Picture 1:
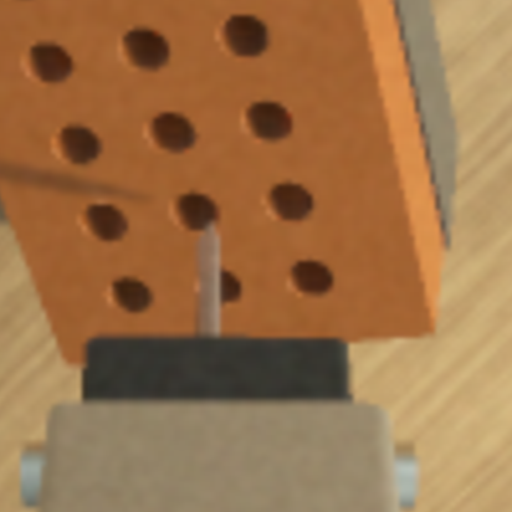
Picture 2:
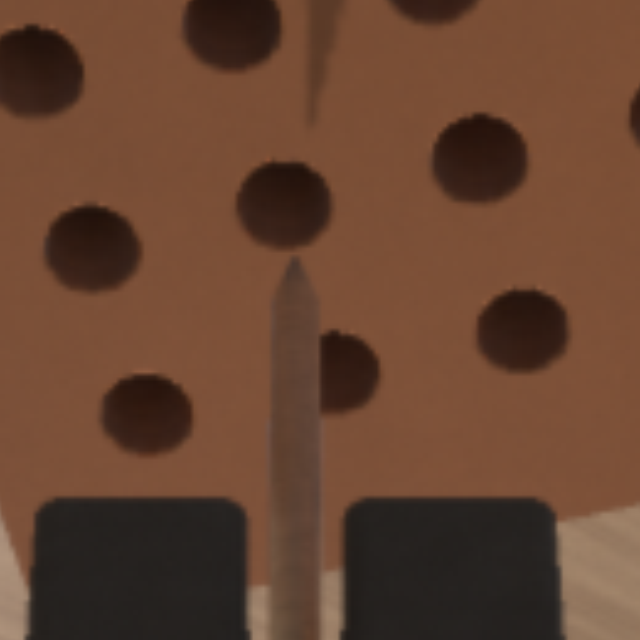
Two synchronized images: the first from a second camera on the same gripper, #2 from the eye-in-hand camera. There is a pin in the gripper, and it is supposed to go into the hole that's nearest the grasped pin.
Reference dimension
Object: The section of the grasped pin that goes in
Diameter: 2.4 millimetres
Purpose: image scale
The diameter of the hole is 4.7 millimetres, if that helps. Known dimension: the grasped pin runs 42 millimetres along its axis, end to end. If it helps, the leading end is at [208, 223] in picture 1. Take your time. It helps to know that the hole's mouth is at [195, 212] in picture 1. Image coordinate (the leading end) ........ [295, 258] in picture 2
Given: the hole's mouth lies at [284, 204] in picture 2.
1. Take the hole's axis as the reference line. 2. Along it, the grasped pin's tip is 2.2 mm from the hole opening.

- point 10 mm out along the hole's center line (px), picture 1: [178, 274]
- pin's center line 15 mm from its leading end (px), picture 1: [208, 321]
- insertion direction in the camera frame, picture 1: [0.15, -0.72, 0.68]
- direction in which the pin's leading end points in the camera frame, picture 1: [0.00, -0.72, 0.69]
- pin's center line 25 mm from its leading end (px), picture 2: [295, 608]
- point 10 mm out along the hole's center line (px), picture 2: [283, 306]
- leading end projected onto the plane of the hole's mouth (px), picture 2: [295, 236]
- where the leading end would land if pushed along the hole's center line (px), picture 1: [212, 210]

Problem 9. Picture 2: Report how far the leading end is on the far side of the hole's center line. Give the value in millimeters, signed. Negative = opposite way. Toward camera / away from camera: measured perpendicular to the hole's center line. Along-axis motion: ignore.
1.7

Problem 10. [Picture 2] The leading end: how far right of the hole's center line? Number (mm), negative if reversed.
0.6

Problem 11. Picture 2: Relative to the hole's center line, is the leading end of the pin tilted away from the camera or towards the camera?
towards

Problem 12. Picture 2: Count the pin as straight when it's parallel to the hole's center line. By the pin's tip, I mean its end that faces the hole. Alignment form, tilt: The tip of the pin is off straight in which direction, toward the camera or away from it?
The tip is off straight by 9° toward the camera.

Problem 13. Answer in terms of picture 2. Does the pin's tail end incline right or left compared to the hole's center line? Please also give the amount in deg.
0°

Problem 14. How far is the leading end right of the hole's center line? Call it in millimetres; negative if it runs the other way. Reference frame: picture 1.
1.6
